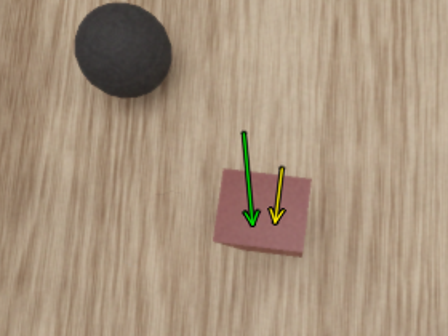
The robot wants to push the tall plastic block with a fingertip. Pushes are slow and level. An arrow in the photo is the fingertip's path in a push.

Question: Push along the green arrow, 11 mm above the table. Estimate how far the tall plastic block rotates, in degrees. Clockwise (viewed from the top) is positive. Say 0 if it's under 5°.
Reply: -38
